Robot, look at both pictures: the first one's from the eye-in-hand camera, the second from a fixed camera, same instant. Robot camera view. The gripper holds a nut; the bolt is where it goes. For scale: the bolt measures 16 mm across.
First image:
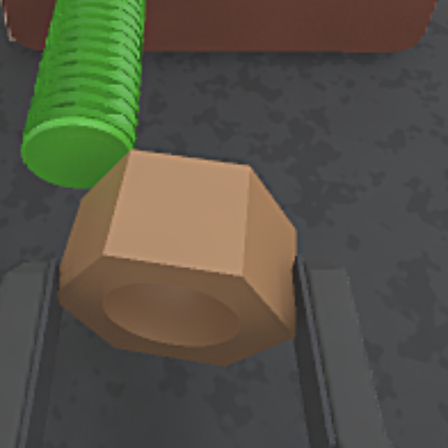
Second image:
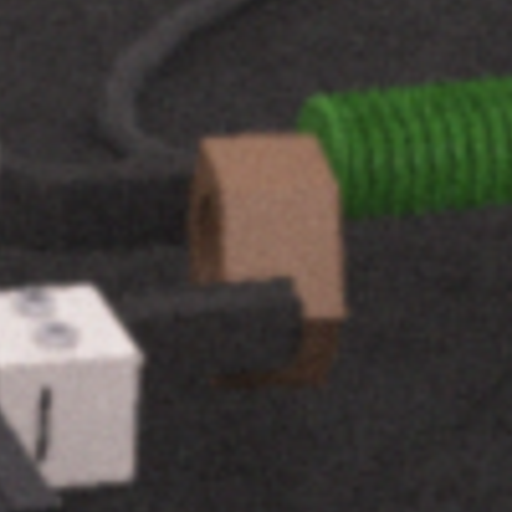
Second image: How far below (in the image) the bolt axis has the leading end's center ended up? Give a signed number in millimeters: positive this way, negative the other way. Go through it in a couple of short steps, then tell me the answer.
Leading end at [321, 260], bolt at [317, 160]
Gap along the axis ≈ 4.6 mm
Pushed straight on, it lands at [358, 256]
Its miss has a component of 100.0 px toward the bottom of the picture
Scale that way ≈ 8.41 px/mm
Offset = 100.0 / 8.41 = 11.9 mm
Answer: 11.9
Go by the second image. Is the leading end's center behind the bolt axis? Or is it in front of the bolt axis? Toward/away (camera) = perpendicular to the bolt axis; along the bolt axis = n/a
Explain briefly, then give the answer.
The second image: leading end at [321, 260], bolt at [317, 160]
The first image: leading end at [187, 211], bolt at [78, 158]
Let g be the gap along the axis, d the offset away from the second image's camera, and s the offset downward in the second image
s ≈ 11.9 mm
In the second image it looks 0.7 mm out along the axis: 0.94 g + 0.33 d = 0.7
In the first image it looks 15.8 mm across the axis (right is positive): -0.8 d + 0.61 s = 15.8
Solving: g = 4.5 mm, d = -10.7 mm
Answer: in front
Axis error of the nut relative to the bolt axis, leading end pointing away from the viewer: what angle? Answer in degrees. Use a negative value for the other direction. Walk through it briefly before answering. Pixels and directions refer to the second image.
If it were straight, the nut would be seen about 71° from end-on
It's seen about 79° from end-on
Its rear end leans 79 - 71 = 8° away from the viewer, so its leading end points toward the viewer
Answer: -8
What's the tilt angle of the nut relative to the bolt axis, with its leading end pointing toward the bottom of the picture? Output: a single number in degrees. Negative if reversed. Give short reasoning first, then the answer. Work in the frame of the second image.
Leading end at [321, 260]
10 mm back along its center line: [237, 262]
If it were straight, that would be at [241, 268]
The difference has a component of 6.2 px toward the top of the picture
At about 8.53 px/mm, that's 6.2 / 8.53 = 0.7 mm
Its rear end leans asin(0.7 / 10) = 4° that way, so its leading end points toward the bottom of the picture
Answer: 4
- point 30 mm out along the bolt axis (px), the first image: [36, 428]
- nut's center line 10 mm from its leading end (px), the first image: [175, 285]
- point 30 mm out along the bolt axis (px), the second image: [79, 183]
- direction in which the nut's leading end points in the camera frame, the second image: [1.00, -0.02, 0.09]
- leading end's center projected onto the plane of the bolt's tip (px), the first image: [186, 181]
